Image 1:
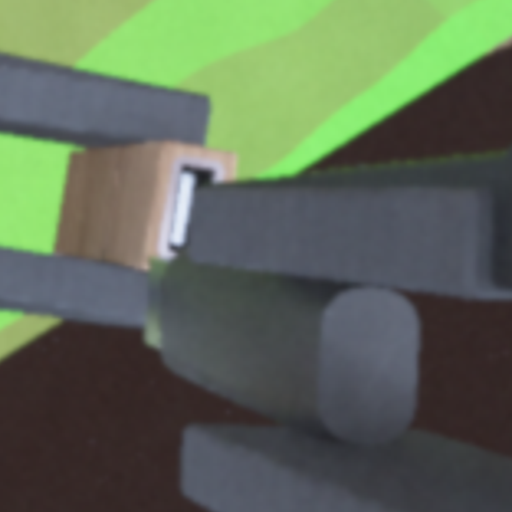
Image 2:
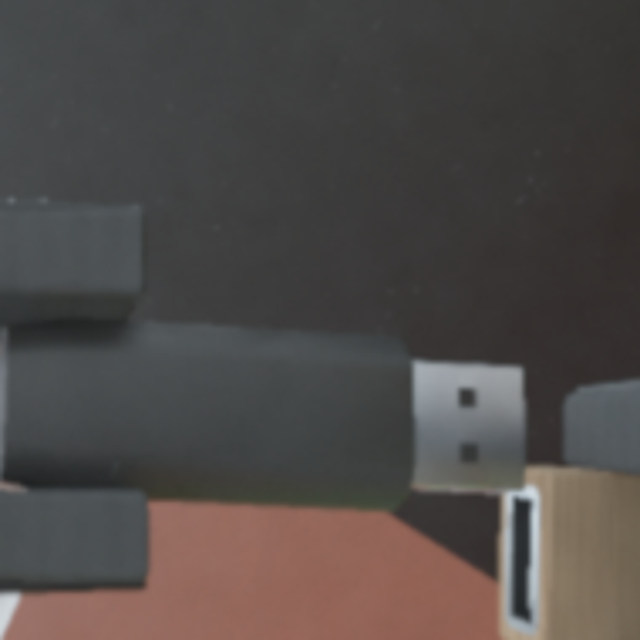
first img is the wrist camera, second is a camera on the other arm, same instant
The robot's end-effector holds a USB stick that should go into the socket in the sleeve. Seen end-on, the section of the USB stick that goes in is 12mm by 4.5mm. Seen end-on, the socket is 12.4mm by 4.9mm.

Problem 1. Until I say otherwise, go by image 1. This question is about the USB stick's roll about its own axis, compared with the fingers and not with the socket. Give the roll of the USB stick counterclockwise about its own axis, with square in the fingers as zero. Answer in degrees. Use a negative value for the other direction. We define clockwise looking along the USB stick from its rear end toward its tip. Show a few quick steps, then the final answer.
Across its tip, its midline runs from (162, 343) to (165, 256)
Square in the fingers, that would run from (162, 343) to (165, 256)
So it's rolled about 0°
Final answer: 0
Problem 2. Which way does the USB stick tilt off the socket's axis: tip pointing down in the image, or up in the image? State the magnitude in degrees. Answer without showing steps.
Up, 2 degrees
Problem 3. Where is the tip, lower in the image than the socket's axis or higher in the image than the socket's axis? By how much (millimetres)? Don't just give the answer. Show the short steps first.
Tip at (163, 299), socket at (191, 210)
Gap along the axis ≈ 2.3 mm
Pushed straight in, it lands at (156, 298)
Its miss has a component of 91.3 px down in the image
Scale that way ≈ 7.21 px/mm
Offset = 91.3 / 7.21 = 12.7 mm
Final answer: Lower, 12.7 mm
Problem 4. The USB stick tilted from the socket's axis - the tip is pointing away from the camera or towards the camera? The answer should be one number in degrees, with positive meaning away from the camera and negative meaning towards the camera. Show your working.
Tip at (163, 299)
50 mm back along its center line: (365, 365)
If it were straight, that would be at (410, 350)
The difference has a component of 41.0 px towards the camera
At about 10.82 px/mm, that's 41.0 / 10.82 = 3.8 mm
Its rear end leans asin(3.8 / 50) = 4° that way, so its tip points away from the camera
Final answer: 4
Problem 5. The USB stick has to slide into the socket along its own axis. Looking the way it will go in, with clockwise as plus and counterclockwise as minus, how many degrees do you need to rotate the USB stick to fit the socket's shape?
+8°
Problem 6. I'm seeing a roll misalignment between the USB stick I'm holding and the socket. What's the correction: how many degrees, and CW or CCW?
8° CW
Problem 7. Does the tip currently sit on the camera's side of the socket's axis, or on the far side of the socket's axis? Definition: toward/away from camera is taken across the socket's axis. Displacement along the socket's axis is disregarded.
Camera's side
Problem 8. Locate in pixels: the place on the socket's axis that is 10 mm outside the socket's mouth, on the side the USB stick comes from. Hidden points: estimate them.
(228, 211)
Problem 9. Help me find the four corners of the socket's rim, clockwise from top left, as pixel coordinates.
(181, 163), (216, 169), (201, 257), (166, 251)
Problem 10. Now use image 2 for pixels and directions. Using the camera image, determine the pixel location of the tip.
(513, 430)
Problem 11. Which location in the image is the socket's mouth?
(522, 558)
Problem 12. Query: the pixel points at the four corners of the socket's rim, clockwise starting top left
(511, 494), (534, 498), (533, 625), (510, 616)
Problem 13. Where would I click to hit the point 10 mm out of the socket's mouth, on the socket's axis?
(421, 557)
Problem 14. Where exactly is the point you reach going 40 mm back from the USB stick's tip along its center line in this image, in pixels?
(108, 409)
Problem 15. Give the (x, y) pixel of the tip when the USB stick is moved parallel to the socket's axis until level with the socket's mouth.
(536, 431)
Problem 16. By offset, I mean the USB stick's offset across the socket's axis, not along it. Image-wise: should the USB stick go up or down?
Down
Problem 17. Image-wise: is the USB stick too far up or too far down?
Too far up
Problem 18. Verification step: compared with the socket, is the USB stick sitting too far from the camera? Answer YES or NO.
NO
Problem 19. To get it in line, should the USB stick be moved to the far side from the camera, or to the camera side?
To the far side from the camera, 3.6 mm.
